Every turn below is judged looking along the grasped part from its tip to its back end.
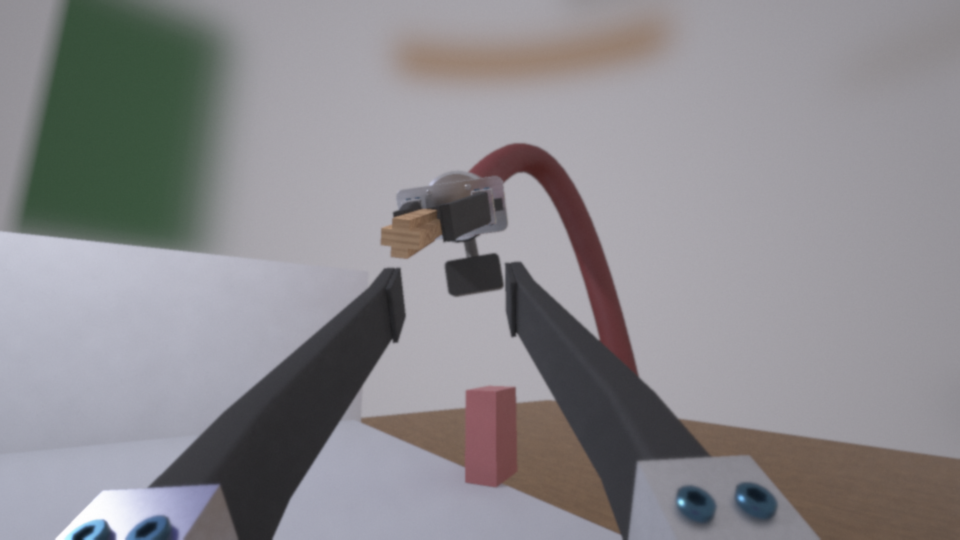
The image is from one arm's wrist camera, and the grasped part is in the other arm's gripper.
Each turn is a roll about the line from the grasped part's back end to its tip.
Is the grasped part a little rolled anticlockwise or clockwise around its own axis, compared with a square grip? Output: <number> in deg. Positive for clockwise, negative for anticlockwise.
13
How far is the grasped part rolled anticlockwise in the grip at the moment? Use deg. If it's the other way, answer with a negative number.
-13
